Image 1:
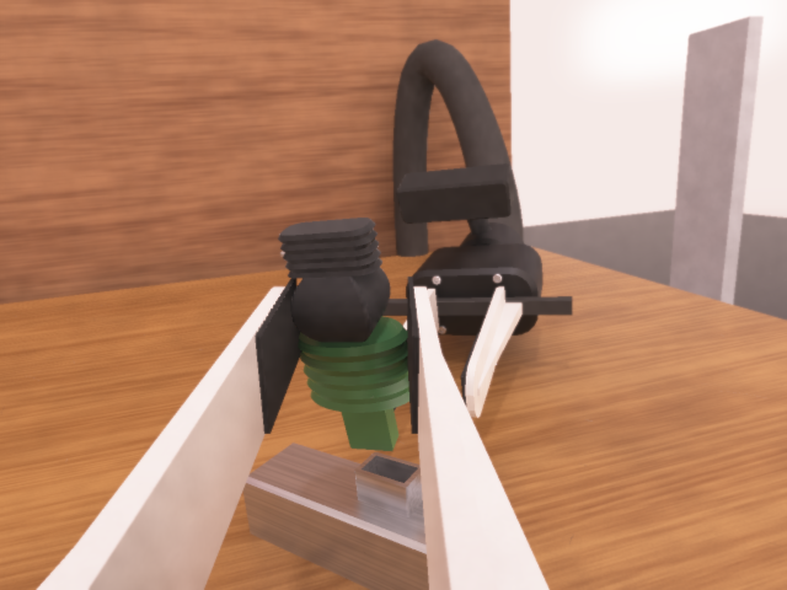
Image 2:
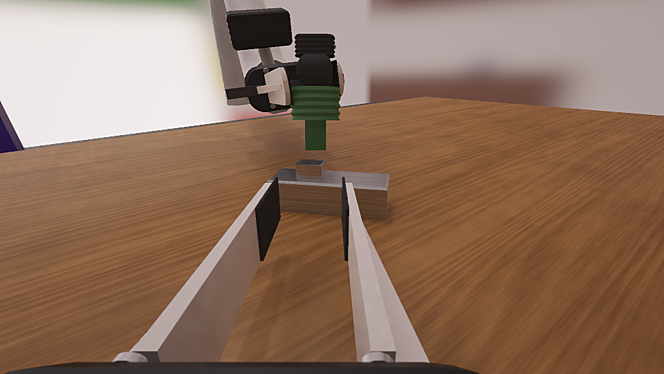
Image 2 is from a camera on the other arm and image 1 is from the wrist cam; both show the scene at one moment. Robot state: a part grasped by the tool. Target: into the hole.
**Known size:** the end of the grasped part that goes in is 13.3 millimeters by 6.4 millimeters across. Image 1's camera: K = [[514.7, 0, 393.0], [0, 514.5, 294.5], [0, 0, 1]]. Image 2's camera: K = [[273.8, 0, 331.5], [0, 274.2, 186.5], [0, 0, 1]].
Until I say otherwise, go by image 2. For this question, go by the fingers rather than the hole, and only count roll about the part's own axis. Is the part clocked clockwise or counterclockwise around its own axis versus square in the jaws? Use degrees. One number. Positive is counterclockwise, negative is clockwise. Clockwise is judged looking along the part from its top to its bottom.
-15.8

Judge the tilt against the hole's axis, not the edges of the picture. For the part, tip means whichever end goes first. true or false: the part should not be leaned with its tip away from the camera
false

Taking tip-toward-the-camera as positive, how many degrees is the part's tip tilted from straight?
10.5 degrees

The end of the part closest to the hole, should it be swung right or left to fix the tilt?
It should be swung right.

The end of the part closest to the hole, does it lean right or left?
It leans left.

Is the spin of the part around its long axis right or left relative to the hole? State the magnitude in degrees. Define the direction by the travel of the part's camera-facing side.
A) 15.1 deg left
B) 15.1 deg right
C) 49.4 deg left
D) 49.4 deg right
B

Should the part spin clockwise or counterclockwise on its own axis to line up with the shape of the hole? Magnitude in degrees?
15.1 deg clockwise

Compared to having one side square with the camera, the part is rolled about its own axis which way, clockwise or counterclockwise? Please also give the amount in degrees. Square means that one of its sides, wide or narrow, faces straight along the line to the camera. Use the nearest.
2.1 deg clockwise

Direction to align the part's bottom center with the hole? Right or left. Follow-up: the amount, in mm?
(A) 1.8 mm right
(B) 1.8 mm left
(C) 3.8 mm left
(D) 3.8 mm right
C

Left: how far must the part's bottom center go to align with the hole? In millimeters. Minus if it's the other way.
+3.8
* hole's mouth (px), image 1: [389, 468]
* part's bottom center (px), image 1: [375, 442]
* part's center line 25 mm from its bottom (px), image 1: [358, 372]
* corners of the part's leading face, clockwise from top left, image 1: [358, 434], [398, 437], [392, 451], [351, 448]
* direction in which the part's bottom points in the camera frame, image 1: [0.16, 0.89, 0.41]
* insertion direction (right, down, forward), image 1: [0.07, 0.96, 0.26]
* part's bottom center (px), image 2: [315, 149]
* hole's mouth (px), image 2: [310, 162]
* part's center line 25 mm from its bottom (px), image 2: [315, 110]
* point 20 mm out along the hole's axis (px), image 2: [308, 132]
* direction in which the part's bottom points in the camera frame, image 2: [0.00, 0.97, 0.23]
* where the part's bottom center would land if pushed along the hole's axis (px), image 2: [316, 162]
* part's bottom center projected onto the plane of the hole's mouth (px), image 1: [377, 467]
